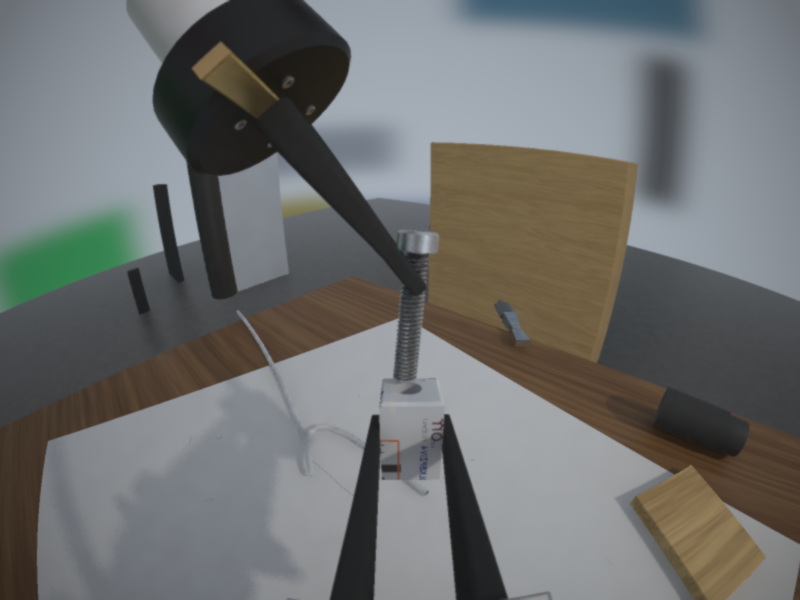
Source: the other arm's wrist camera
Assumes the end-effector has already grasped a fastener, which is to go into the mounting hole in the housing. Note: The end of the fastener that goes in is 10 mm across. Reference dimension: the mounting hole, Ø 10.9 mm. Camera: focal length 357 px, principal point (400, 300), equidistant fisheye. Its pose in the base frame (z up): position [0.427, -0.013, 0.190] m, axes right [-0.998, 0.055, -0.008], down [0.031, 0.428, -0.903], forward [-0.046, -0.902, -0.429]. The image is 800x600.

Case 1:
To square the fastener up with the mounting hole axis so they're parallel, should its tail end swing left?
Yes
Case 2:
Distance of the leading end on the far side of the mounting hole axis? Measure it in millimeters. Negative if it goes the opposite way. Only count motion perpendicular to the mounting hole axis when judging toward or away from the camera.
+4.9
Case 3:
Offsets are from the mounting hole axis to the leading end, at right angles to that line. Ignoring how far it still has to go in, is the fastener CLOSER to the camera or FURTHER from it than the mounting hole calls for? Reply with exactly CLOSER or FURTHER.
FURTHER
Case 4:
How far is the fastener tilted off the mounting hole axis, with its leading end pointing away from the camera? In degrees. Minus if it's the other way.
-0.1
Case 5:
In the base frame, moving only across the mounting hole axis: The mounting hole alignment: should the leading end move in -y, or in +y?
+y
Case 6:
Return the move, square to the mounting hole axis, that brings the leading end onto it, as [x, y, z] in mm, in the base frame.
[-1.1, 4.9, 1.1]
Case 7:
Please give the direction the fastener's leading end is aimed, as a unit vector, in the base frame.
[0.11, 0.22, -0.97]
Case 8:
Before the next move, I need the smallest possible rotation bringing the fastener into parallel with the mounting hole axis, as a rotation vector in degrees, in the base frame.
[0, 5, 1]
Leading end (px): (404, 378)
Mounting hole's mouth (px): (408, 388)
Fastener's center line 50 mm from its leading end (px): (416, 254)
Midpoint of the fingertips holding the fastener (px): (420, 288)
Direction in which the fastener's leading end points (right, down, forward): [-0.09, 0.97, 0.21]
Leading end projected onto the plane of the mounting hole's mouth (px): (404, 382)
